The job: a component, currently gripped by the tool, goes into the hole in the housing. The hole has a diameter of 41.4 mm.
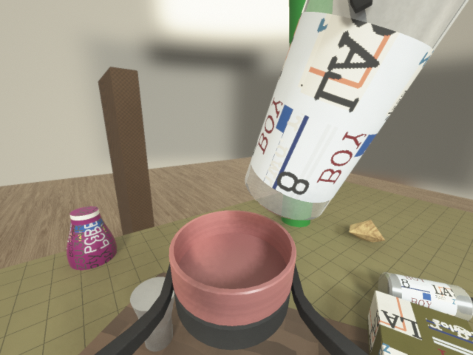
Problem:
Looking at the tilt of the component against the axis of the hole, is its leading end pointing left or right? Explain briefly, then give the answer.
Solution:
Leading end at (282, 193)
50 mm back along its center line: (350, 57)
If it were straight, that would be at (298, 52)
The difference has a component of 45.9 px right
At about 3.44 px/mm, that's 45.9 / 3.44 = 13.3 mm
Its rear end leans asin(13.3 / 50) = 15° that way, so its leading end points left
Final answer: left

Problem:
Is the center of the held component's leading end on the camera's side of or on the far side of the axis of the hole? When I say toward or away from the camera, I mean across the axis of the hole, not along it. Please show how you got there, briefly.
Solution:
Leading end at (282, 193), hole at (233, 240)
Gap along the axis ≈ 11.3 mm
Pushed straight in, it lands at (280, 216)
Its miss has a component of 27.8 px away from the camera
Scale that way ≈ 1.43 px/mm
Offset = 27.8 / 1.43 = 19.4 mm
Final answer: far side

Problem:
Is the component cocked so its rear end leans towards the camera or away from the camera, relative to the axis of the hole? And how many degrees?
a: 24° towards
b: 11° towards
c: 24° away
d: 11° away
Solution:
b

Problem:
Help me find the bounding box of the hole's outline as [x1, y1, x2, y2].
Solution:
[174, 211, 291, 288]

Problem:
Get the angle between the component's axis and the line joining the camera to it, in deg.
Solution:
58°

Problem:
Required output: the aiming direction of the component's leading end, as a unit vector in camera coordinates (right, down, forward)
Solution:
[-0.26, 0.78, 0.57]

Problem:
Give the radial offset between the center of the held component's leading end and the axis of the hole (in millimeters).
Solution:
26.3 mm
